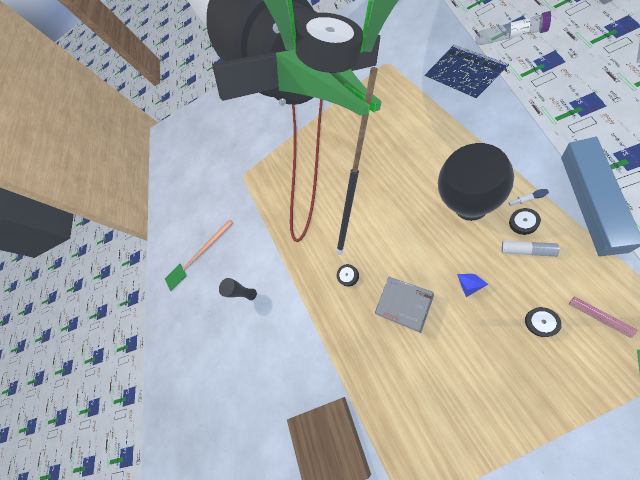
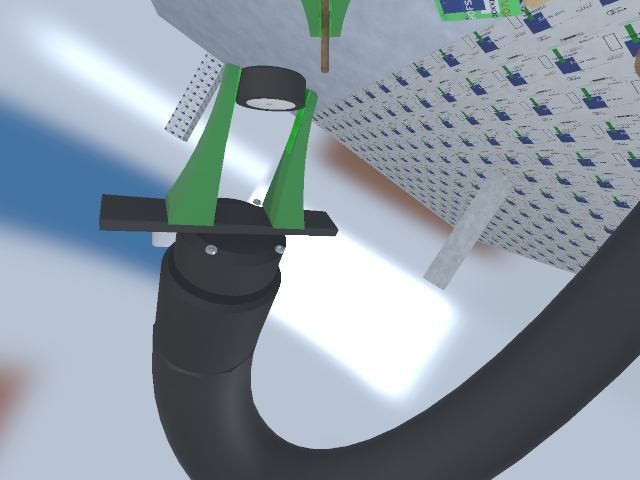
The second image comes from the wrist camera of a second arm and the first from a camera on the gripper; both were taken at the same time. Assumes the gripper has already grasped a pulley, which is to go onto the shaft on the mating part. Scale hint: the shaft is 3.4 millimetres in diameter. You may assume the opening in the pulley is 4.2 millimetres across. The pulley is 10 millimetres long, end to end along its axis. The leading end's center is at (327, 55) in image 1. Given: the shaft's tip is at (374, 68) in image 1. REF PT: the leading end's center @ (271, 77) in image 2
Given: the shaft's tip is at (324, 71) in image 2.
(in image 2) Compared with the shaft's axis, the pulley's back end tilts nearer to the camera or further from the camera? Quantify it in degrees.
8 degrees further
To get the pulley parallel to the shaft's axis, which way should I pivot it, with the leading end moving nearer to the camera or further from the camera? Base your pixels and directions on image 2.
further
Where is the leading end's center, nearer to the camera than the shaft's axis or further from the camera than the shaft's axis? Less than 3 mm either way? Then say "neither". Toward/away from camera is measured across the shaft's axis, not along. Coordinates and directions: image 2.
nearer
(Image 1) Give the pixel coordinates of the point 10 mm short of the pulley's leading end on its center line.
(330, 30)
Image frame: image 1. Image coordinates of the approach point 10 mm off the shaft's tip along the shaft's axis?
(378, 45)
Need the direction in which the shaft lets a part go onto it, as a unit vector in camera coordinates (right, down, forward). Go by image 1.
[-0.06, 0.61, 0.79]
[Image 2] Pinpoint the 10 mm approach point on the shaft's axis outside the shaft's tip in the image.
(324, 95)
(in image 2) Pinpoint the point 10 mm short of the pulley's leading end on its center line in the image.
(271, 103)
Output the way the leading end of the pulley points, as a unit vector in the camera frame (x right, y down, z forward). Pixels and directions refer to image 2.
[0.03, -0.98, -0.22]
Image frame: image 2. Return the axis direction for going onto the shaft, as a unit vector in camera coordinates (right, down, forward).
[0.01, -1.00, -0.08]
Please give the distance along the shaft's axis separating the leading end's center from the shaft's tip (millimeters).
6.3
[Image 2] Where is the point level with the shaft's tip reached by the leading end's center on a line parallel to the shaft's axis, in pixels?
(270, 60)
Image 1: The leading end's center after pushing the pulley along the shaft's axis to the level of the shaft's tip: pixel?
(325, 69)
